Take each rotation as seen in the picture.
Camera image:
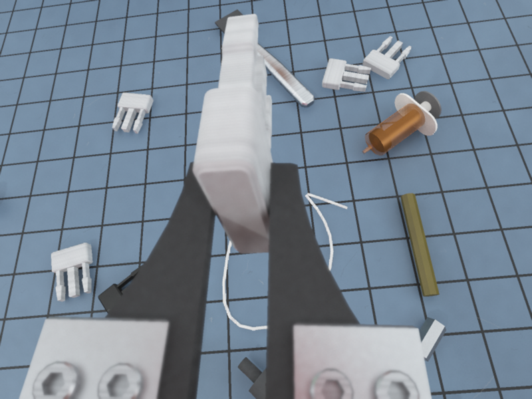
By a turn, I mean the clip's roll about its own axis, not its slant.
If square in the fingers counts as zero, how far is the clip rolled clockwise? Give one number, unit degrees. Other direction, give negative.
-8.5
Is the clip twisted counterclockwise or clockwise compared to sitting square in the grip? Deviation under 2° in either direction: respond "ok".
counterclockwise
